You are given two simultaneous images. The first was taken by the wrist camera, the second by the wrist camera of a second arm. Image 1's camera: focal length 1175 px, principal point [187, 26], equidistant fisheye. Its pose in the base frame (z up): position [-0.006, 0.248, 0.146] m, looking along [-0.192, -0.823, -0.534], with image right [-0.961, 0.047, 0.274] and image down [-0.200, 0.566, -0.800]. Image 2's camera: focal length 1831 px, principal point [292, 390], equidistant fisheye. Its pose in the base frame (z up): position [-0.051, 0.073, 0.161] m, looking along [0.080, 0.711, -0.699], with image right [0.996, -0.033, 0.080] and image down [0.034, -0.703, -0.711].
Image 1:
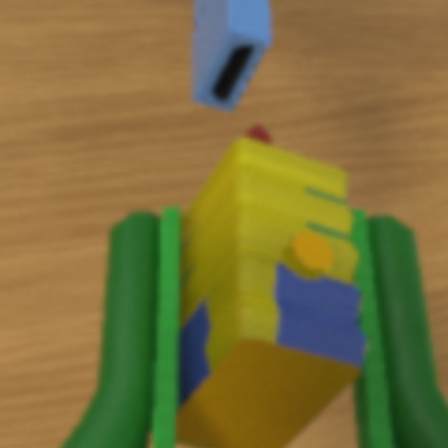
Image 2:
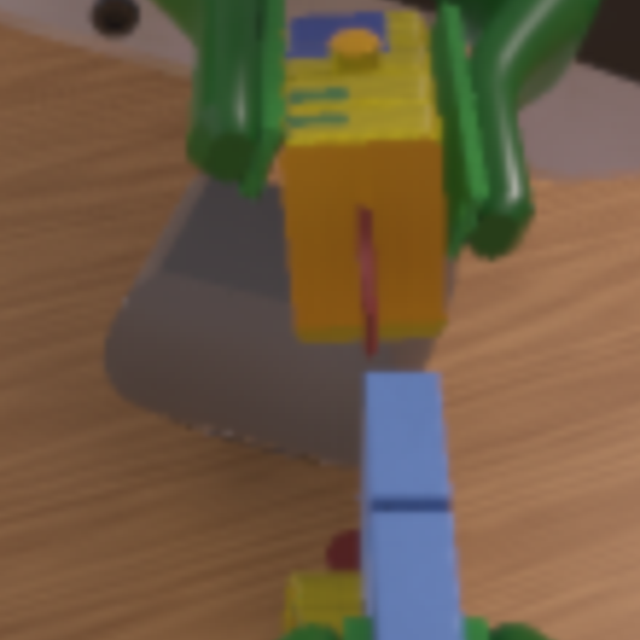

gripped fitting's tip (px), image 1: [248, 136]
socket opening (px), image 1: [231, 73]
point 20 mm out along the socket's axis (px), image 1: [234, 217]
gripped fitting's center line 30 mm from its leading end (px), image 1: [256, 399]
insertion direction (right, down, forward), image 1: [0.01, -0.62, 0.79]
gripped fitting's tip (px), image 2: [371, 335]
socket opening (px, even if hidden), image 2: [397, 434]
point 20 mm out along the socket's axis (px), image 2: [385, 248]
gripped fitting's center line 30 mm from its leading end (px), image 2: [358, 104]
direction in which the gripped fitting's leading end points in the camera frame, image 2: [0.00, 0.64, -0.77]
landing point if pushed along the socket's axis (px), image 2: [376, 428]
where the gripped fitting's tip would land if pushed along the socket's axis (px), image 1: [245, 73]
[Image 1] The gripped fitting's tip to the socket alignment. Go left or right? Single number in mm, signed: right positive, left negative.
-1.5
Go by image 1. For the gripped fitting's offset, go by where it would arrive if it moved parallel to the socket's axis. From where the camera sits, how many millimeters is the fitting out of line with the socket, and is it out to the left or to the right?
1.5 mm, to the right
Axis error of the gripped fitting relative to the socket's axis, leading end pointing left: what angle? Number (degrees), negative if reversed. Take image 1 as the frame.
0
